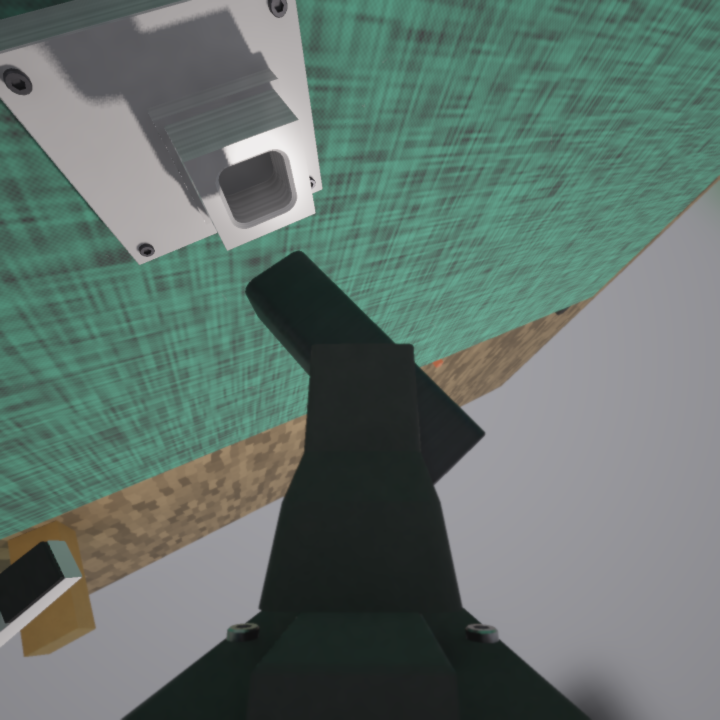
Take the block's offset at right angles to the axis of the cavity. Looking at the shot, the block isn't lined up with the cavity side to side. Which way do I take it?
Right
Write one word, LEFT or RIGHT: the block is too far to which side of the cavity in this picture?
LEFT
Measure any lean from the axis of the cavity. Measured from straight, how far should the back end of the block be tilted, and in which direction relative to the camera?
4°, toward the camera
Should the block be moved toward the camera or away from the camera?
toward the camera
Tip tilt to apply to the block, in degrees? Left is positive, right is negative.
-11°
